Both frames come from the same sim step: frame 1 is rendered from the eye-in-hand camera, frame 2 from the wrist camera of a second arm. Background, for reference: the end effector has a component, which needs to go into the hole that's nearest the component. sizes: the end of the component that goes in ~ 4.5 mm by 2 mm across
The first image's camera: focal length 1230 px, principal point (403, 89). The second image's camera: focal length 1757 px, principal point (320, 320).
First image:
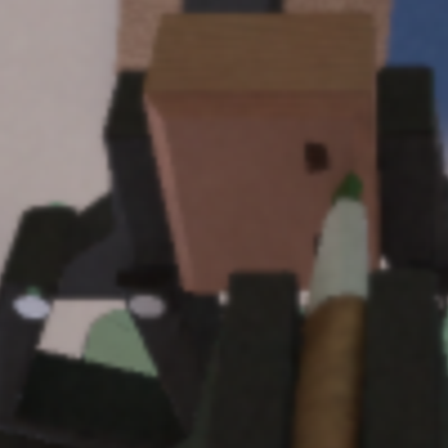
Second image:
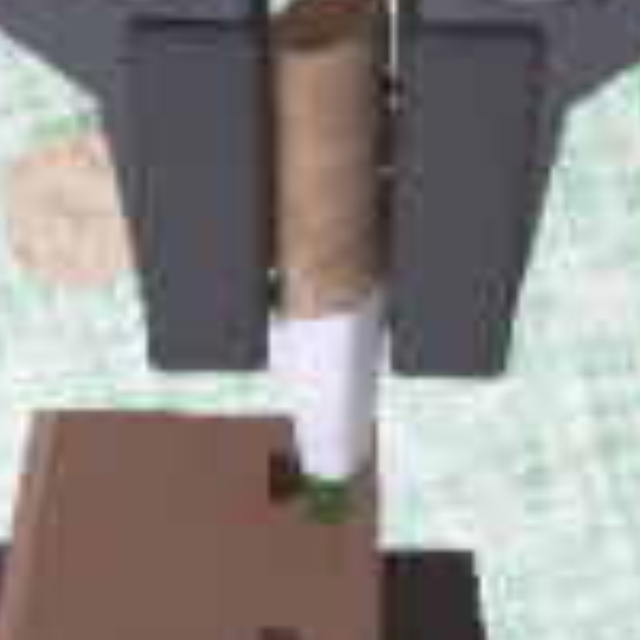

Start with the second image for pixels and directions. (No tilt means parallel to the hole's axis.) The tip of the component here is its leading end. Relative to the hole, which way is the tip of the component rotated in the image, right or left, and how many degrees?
Right, 2 degrees
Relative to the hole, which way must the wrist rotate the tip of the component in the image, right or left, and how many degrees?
Left, 2 degrees
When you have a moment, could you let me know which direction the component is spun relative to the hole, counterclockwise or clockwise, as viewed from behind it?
Clockwise
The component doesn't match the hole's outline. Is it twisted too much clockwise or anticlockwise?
clockwise
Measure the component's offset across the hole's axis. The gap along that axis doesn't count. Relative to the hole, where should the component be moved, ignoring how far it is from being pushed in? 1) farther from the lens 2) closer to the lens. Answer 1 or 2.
1
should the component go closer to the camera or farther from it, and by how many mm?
farther from the camera, 3 mm
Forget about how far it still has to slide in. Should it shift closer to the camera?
No
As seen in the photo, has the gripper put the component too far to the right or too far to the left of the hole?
It has put it too far to the right.
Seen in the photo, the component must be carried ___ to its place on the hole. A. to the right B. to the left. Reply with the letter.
B
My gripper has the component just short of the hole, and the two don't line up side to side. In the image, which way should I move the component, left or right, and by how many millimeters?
Left, 3 mm
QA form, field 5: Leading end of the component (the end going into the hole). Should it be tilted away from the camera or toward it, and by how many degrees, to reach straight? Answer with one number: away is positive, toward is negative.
2°
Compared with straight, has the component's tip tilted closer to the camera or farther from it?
Closer to the camera.
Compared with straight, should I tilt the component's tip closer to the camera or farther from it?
Farther from the camera.
